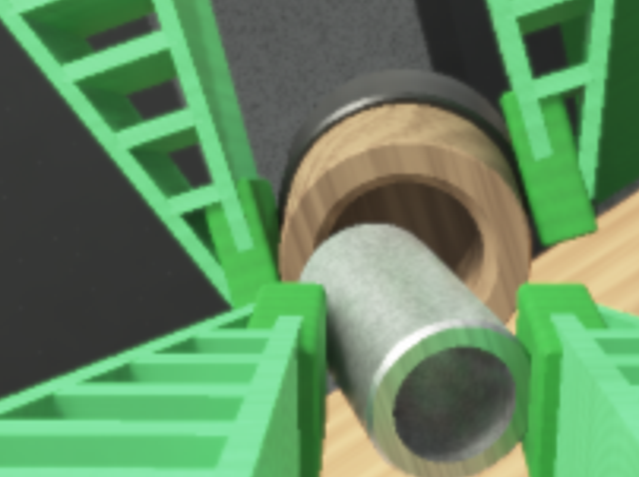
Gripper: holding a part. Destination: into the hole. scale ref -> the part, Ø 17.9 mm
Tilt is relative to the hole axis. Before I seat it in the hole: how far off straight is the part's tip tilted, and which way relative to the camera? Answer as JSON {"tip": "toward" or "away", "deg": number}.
{"tip": "away", "deg": 3}
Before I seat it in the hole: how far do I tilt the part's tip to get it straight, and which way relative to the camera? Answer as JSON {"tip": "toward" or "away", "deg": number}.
{"tip": "toward", "deg": 3}
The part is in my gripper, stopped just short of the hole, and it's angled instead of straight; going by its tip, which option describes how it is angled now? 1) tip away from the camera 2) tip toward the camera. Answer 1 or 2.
1
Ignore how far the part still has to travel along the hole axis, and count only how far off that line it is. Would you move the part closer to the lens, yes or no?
No
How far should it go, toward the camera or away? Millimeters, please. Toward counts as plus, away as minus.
-1.7 mm
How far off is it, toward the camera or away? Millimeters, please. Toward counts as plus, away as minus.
+1.7 mm
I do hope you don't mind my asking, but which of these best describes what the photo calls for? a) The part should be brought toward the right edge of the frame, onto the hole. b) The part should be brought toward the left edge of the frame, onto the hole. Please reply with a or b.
a
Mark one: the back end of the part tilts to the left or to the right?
right
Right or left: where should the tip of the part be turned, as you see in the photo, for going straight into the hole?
right
